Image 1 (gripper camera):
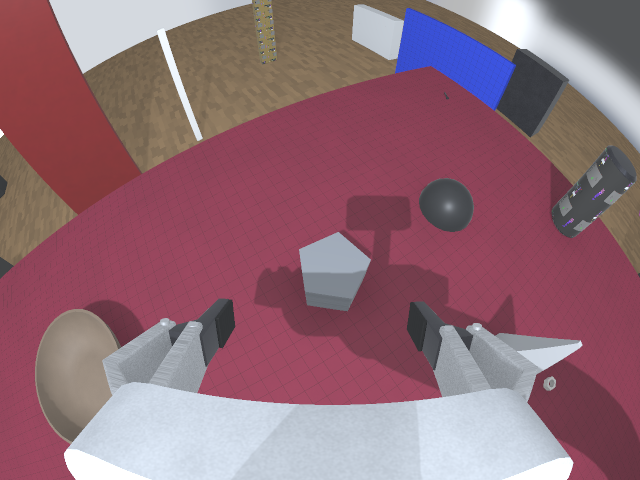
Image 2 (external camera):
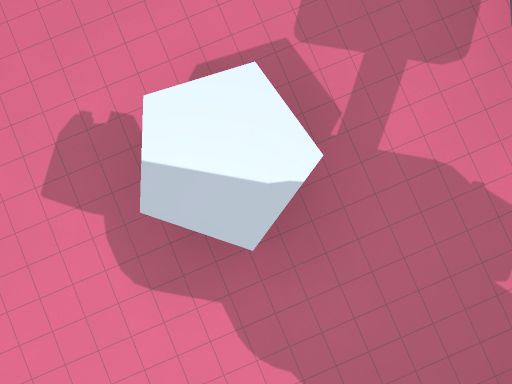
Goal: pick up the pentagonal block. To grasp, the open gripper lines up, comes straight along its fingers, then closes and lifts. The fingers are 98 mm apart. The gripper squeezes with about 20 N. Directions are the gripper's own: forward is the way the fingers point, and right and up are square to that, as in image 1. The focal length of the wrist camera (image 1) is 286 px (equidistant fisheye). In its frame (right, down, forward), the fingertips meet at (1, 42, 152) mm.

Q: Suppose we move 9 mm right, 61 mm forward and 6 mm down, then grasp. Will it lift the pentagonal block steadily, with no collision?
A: No.

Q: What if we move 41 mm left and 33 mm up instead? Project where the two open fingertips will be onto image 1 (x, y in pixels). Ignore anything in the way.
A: (163, 255) and (337, 259)

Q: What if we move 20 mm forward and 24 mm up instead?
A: (240, 262) and (403, 264)

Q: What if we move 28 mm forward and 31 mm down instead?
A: (249, 335) and (391, 337)

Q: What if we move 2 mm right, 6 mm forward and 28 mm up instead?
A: (237, 263) and (414, 265)
